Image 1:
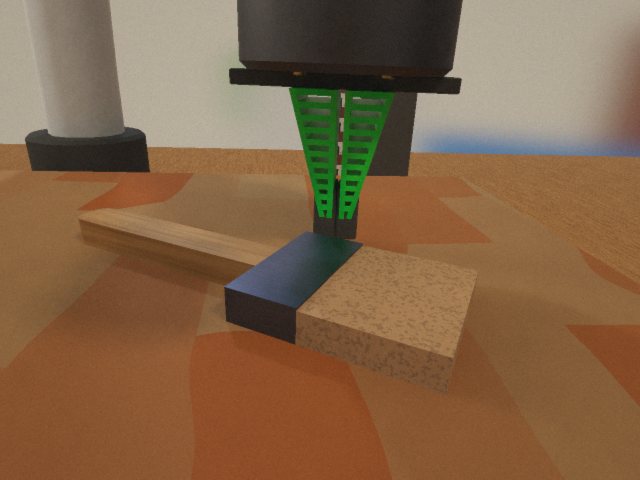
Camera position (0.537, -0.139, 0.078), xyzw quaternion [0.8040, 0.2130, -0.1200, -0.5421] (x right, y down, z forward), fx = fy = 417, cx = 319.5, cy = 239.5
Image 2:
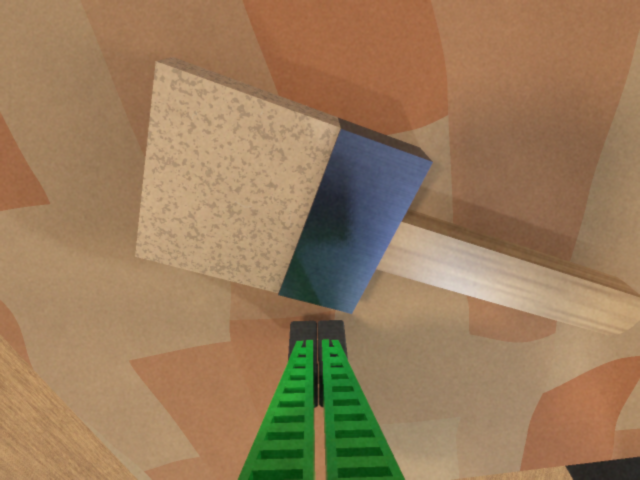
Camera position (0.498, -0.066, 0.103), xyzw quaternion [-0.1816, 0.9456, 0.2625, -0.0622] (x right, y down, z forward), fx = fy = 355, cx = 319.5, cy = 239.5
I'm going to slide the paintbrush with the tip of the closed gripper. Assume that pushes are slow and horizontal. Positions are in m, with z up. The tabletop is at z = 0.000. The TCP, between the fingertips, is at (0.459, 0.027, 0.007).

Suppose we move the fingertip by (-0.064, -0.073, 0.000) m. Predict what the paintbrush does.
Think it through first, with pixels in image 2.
The push goes from (317, 337) to (590, 235).
In image 2, it goes mostly right.
The center of mass is at (367, 231).
The push's line passes below the center of mass.
Pushing right, below the center of mass, turns it counterclockwise.
Answer: It slides, and turns counterclockwise by about 20° (seen from above).
